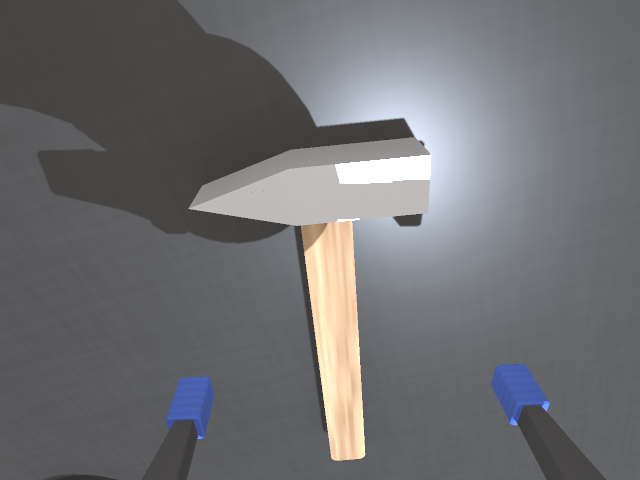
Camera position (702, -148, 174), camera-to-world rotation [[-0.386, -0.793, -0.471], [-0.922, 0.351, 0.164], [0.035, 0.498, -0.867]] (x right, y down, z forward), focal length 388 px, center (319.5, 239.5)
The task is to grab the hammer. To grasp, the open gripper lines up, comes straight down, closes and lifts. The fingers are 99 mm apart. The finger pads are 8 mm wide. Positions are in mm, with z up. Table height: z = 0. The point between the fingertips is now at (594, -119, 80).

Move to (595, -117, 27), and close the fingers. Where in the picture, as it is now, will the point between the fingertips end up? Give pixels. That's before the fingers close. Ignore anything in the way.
(335, 289)

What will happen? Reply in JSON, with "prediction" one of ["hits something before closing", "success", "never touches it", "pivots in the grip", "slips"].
{"prediction": "never touches it"}

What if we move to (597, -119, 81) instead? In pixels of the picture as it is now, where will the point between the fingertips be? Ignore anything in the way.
(351, 377)
